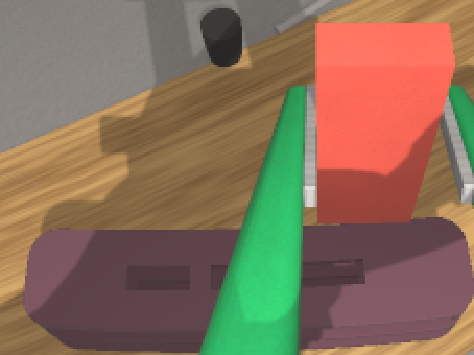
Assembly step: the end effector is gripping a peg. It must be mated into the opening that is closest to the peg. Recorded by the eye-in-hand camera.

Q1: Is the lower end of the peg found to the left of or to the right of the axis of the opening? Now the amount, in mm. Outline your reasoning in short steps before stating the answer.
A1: Tip at (363, 206), opening at (331, 273)
Gap along the axis ≈ 81.5 mm
Pushed straight in, it lands at (350, 292)
Its miss has a component of 20.9 px right
Scale that way ≈ 2.54 px/mm
Offset = 20.9 / 2.54 = 8.2 mm
So: right, 8.2 mm

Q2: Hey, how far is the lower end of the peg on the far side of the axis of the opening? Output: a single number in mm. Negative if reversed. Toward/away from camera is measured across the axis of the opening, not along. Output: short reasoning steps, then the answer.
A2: Tip at (363, 206), opening at (331, 273)
Gap along the axis ≈ 81.5 mm
Pushed straight in, it lands at (350, 292)
Its miss has a component of 17.6 px to the near side
Scale that way ≈ 2.35 px/mm
Offset = 17.6 / 2.35 = 7.5 mm
So: -7.5

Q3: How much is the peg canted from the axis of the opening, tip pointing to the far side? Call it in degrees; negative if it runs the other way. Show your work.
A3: Tip at (363, 206)
50 mm back along its center line: (375, 116)
If it were straight, that would be at (376, 111)
The difference has a component of 5.1 px to the near side
At about 3.72 px/mm, that's 5.1 / 3.72 = 1.4 mm
Its back end leans asin(1.4 / 50) = 2° that way, so its tip points to the far side
So: 2

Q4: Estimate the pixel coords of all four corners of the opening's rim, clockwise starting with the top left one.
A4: (297, 262), (363, 258), (365, 283), (298, 287)

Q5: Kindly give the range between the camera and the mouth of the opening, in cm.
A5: 27.5 cm

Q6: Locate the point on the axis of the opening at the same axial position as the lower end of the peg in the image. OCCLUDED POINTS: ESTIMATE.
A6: (337, 180)
